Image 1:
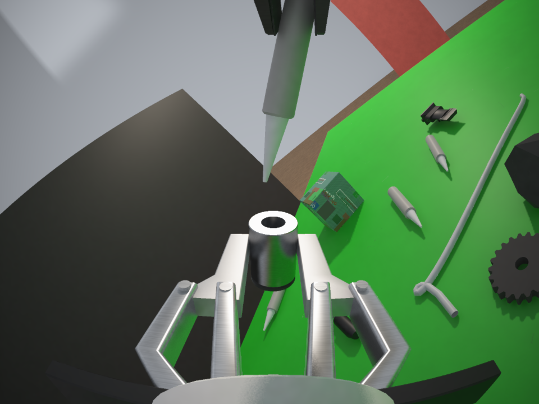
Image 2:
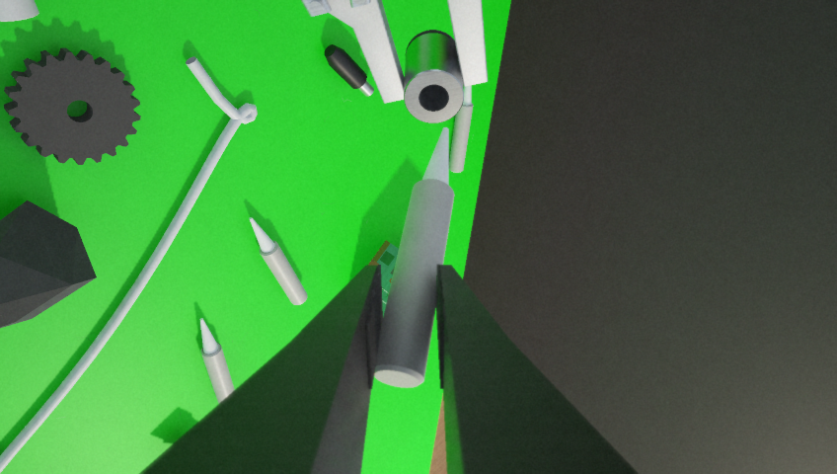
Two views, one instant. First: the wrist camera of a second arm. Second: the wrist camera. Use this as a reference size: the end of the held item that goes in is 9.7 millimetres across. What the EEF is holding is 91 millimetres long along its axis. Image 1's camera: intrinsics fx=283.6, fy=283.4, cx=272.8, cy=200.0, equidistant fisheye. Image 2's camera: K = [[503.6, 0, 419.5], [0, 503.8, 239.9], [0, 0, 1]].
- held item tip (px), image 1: (264, 181)
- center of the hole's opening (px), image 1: (273, 222)
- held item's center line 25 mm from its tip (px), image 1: (276, 124)
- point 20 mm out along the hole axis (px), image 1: (273, 181)
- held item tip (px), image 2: (445, 129)
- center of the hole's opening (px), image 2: (433, 98)
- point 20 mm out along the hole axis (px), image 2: (434, 129)
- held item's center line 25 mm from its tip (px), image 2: (435, 182)
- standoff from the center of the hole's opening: 19.2 mm
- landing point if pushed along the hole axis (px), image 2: (444, 99)
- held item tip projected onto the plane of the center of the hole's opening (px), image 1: (265, 220)
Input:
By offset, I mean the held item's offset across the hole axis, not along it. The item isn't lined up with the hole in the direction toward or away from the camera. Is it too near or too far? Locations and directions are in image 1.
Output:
Too far
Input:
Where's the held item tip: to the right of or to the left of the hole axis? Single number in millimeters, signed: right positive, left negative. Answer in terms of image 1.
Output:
-3.6
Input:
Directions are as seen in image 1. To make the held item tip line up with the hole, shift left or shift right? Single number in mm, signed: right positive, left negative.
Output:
3.6
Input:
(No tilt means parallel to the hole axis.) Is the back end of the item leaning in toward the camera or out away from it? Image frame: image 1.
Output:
away
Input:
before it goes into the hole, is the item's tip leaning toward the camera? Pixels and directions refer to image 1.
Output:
yes
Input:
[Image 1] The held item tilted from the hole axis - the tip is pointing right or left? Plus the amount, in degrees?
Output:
left, 11°
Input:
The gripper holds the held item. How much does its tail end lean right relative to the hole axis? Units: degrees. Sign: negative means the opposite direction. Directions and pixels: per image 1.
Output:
11
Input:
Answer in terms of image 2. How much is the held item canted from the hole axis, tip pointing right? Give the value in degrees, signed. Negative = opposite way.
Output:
10
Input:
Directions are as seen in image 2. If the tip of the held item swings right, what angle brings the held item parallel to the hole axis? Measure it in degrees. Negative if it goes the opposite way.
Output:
-10
